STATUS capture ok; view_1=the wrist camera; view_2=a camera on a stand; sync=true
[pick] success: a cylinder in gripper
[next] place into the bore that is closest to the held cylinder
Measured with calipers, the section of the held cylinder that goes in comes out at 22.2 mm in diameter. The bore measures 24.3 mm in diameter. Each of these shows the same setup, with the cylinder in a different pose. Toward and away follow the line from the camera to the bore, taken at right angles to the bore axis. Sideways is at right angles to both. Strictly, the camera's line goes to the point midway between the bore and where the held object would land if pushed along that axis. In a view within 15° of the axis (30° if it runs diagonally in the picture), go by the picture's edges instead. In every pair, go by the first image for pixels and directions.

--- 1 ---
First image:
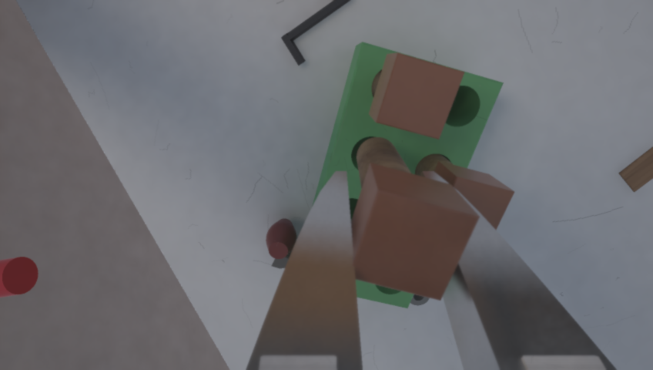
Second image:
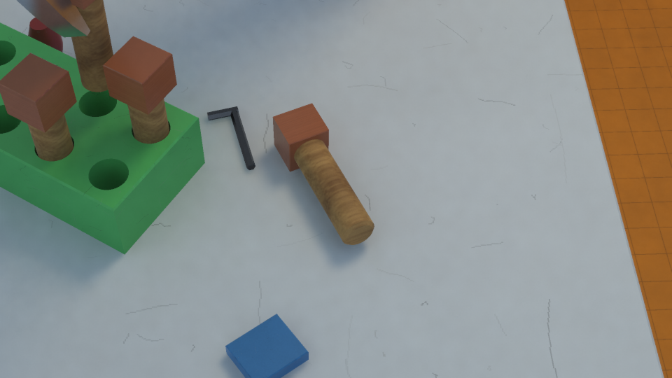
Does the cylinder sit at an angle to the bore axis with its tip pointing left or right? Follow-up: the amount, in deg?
Right, 2°

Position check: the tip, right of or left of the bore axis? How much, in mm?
Right, 3 mm
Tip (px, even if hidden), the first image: (376, 155)
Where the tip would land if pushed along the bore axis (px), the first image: (371, 146)
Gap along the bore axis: 22 mm

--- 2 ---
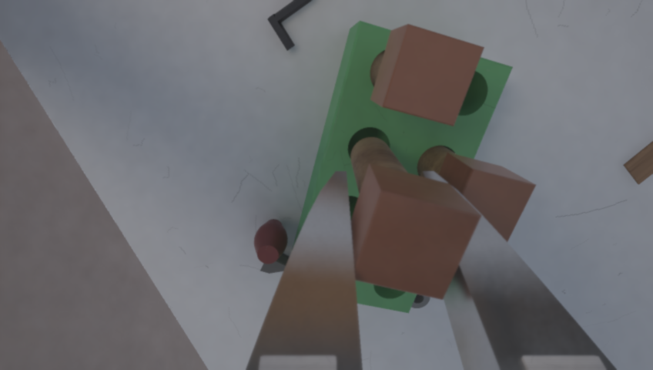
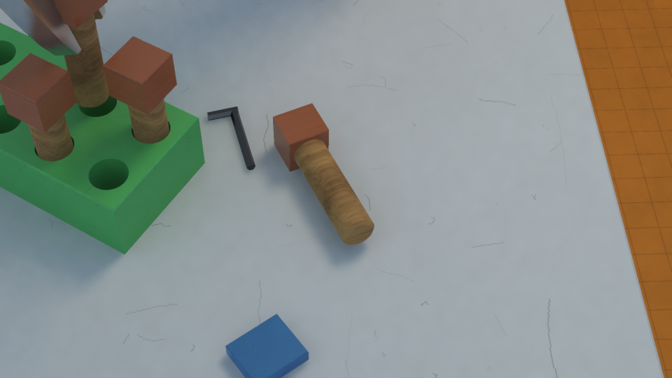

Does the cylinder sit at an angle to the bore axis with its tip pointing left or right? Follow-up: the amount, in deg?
Right, 3°
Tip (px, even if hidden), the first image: (370, 155)
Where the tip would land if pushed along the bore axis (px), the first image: (368, 153)
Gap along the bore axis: 4 mm

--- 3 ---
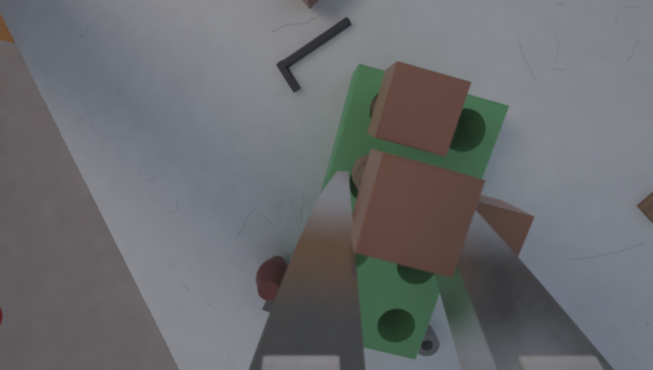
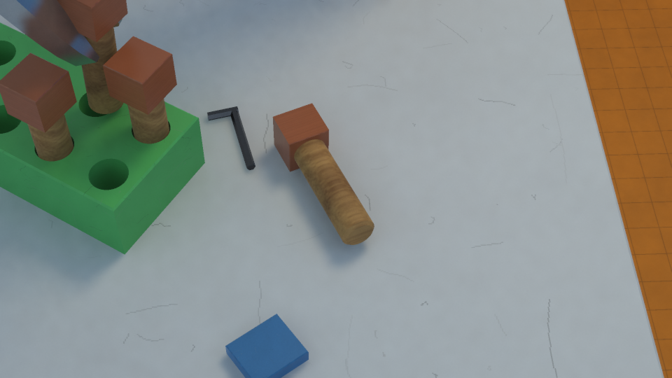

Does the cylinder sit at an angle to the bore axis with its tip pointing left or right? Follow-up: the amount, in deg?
0°

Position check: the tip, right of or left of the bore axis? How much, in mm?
0 mm
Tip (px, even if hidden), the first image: (371, 172)
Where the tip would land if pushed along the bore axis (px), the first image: (370, 172)
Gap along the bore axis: 2 mm

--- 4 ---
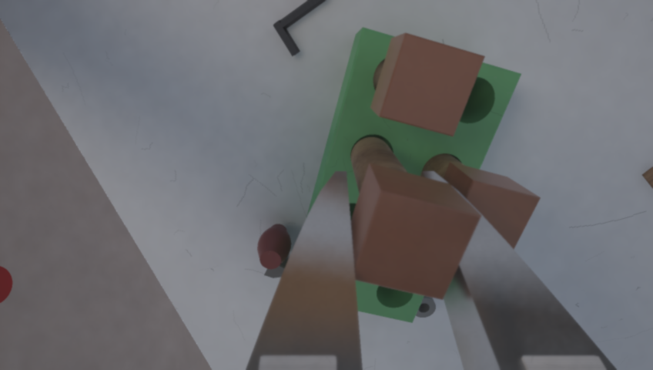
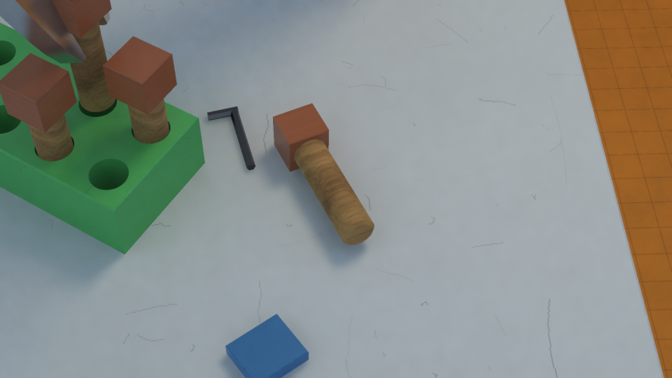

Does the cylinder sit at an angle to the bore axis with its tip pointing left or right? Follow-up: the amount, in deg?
0°

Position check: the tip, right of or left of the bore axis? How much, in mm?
Left, 1 mm
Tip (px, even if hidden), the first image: (370, 155)
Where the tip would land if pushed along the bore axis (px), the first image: (370, 155)
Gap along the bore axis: 0 mm

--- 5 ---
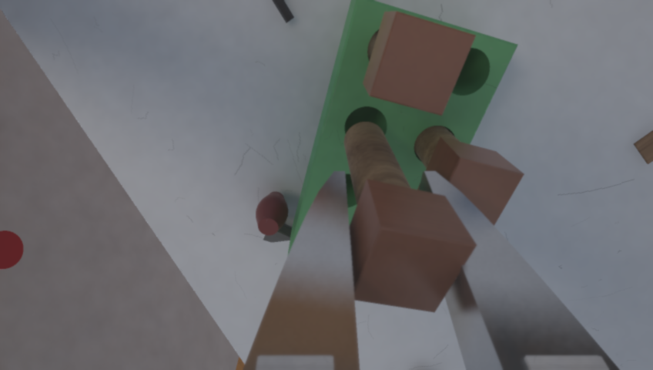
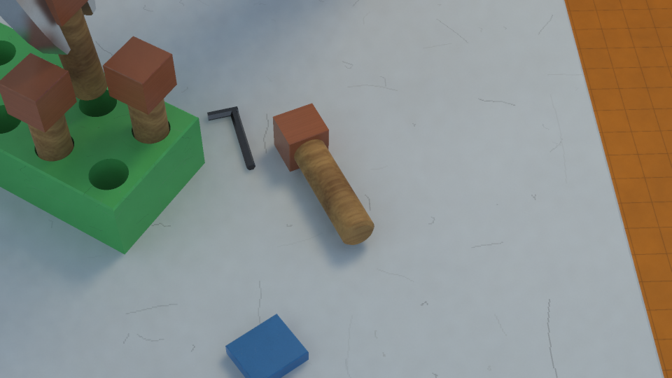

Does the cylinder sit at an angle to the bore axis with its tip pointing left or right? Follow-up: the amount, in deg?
Left, 1°

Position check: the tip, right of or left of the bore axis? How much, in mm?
Left, 3 mm
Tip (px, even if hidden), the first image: (363, 139)
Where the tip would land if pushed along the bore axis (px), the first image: (362, 134)
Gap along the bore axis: 9 mm

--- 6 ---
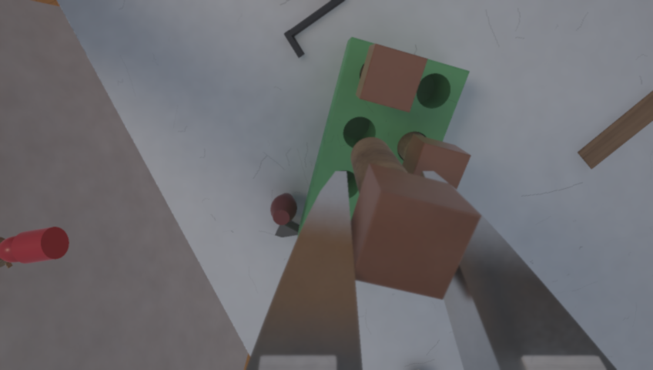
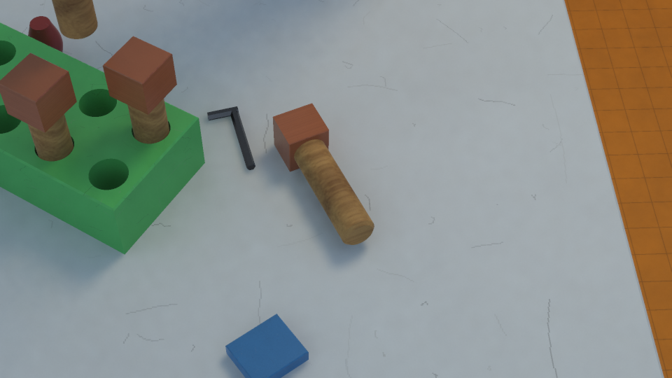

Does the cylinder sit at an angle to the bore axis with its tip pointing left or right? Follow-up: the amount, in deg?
0°

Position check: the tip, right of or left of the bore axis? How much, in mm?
0 mm
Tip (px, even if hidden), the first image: (370, 155)
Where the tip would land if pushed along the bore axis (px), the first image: (359, 133)
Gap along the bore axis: 65 mm
